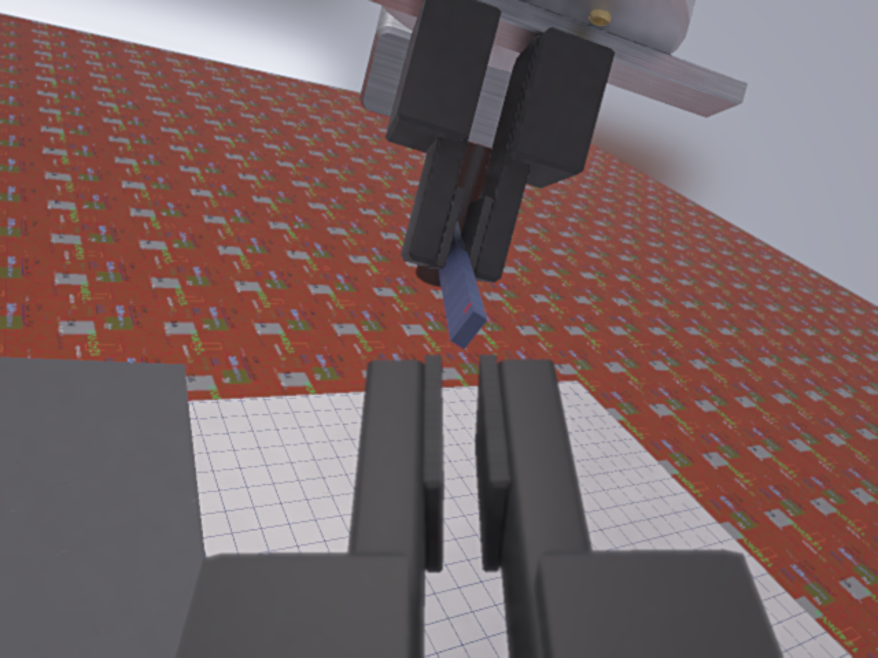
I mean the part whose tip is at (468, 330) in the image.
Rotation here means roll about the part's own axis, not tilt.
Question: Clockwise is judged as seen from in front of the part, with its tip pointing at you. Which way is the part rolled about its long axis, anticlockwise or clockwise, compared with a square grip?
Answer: clockwise

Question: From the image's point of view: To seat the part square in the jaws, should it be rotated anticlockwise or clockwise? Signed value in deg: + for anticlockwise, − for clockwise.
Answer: 18
